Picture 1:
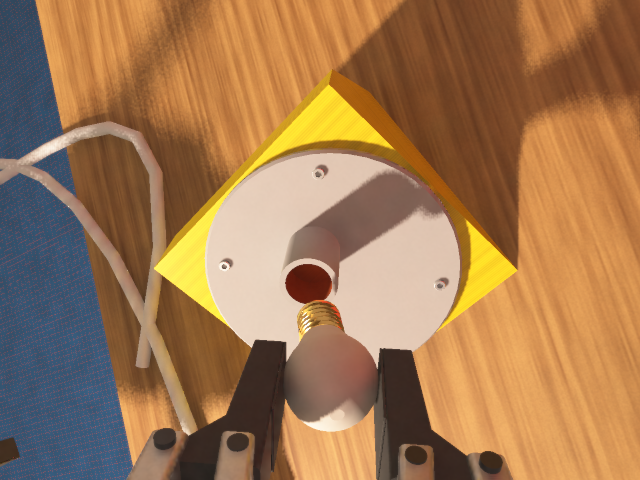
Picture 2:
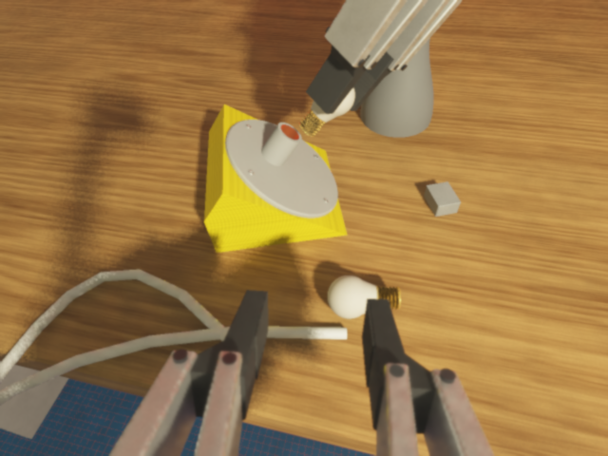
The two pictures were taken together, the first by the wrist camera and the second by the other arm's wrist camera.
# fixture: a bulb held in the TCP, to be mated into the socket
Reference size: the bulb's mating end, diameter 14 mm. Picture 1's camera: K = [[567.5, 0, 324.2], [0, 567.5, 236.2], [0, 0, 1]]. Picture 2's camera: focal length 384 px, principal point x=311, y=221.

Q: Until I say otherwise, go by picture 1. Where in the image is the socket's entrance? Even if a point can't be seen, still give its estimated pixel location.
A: x=308, y=284

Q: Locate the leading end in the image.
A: x=318, y=317

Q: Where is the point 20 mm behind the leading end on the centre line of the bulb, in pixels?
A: x=326, y=357

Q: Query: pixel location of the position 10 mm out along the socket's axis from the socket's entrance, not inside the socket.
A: x=306, y=301

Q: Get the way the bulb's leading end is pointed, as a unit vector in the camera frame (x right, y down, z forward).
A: [-0.12, -0.44, 0.89]

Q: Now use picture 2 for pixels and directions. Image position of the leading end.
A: x=306, y=130

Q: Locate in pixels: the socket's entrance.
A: x=290, y=132

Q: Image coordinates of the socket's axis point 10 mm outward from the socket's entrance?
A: x=297, y=121

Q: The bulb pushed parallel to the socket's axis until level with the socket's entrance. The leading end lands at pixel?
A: x=299, y=138

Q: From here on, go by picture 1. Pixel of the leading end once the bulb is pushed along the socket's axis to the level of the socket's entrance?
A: x=320, y=303

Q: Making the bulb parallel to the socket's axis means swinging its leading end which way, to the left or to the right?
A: right

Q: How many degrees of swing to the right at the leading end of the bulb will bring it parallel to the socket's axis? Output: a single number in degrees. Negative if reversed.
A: 9.7

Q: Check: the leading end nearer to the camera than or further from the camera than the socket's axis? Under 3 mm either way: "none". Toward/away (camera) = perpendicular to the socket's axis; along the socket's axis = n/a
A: further

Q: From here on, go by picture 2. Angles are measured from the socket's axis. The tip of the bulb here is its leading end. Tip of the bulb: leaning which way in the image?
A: Left

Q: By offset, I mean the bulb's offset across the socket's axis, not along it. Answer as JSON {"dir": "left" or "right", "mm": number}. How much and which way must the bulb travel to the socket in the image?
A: {"dir": "left", "mm": 7.9}
